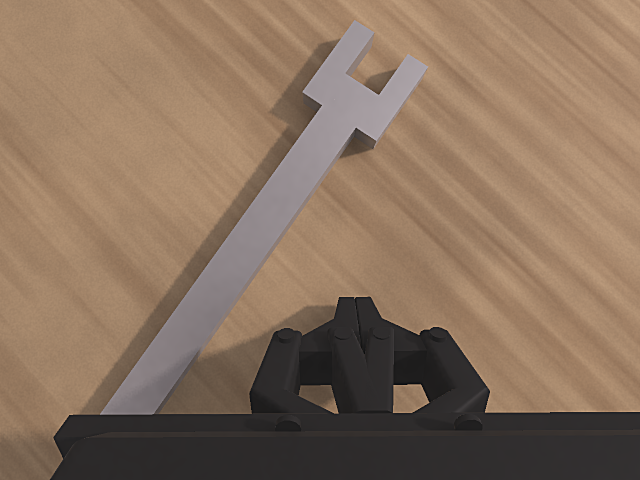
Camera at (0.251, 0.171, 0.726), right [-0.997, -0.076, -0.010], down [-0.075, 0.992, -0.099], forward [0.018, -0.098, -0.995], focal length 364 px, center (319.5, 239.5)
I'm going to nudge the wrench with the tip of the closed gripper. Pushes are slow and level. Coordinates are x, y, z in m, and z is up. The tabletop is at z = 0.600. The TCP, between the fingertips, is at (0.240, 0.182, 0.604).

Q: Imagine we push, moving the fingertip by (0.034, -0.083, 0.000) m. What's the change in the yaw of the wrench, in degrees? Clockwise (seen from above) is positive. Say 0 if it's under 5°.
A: -22
